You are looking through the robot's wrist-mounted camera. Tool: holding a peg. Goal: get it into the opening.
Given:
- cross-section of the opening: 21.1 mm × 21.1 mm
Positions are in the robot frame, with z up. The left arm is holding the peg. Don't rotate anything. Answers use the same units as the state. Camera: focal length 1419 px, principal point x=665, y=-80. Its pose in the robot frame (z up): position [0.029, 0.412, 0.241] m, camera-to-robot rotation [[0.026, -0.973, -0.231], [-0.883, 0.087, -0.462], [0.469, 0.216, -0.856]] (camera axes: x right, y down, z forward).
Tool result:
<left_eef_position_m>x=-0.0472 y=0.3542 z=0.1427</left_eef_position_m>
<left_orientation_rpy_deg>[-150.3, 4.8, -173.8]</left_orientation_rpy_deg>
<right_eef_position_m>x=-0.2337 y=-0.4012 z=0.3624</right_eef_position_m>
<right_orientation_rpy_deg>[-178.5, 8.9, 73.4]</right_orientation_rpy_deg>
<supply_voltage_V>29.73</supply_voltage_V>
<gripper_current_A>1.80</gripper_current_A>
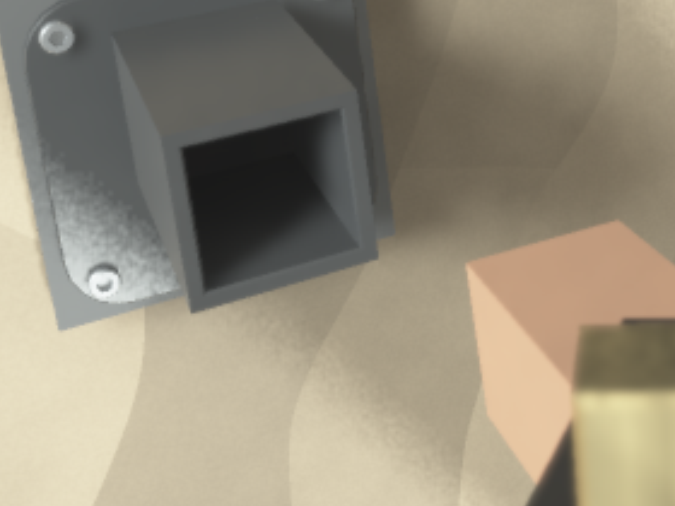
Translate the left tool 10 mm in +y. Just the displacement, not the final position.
x=0.0000 y=0.0100 z=0.0000
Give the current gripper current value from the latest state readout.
1.80 A
